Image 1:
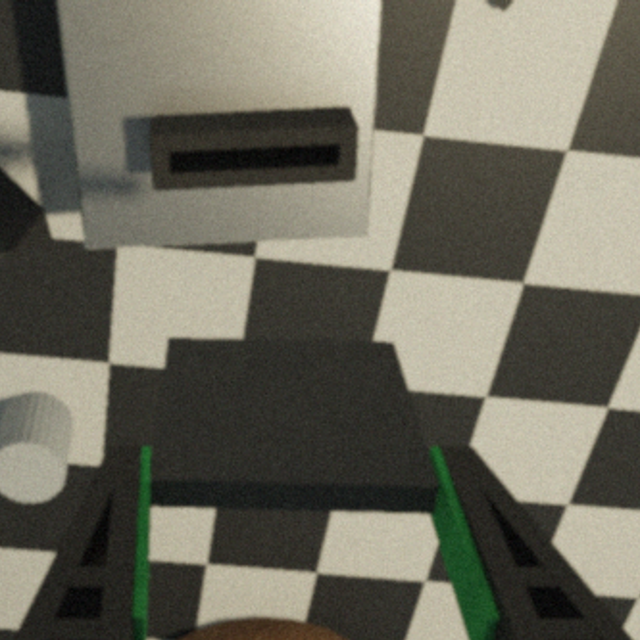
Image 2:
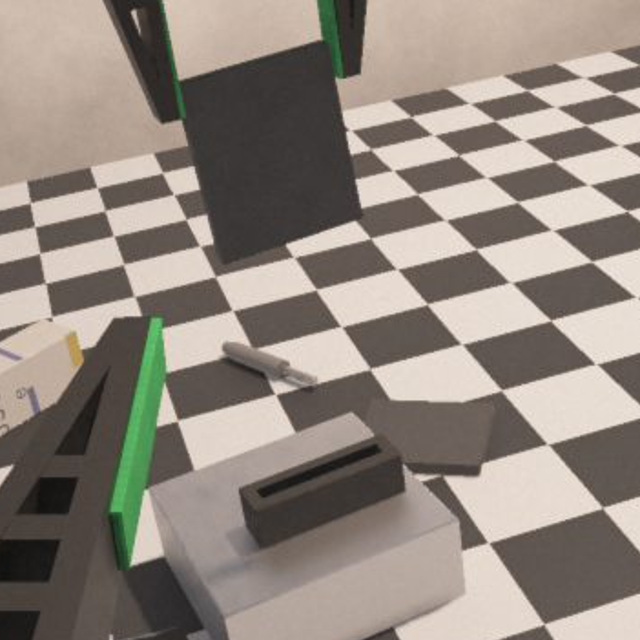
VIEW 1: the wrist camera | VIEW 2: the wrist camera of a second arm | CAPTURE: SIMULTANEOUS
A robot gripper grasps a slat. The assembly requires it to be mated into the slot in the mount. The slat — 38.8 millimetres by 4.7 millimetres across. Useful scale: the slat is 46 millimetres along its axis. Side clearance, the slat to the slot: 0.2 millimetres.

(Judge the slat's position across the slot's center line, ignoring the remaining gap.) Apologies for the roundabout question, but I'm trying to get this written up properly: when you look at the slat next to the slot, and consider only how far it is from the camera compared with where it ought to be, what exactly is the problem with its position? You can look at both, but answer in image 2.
It's too close to the camera

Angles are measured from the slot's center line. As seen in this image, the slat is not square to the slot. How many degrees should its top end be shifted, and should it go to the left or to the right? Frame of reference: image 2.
4 degrees, to the right

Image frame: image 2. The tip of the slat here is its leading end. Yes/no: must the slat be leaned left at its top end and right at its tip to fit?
no

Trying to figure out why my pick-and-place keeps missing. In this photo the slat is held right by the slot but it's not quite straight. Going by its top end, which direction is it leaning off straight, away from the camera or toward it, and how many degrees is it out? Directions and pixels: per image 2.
Away from the camera, 4°

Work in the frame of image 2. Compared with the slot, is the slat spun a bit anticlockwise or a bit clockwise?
clockwise

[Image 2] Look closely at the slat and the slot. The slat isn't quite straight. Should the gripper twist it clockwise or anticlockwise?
anticlockwise

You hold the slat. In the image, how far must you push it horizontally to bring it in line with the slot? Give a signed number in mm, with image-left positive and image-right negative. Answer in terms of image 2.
+2.4 mm

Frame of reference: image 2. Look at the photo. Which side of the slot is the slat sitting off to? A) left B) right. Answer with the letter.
B
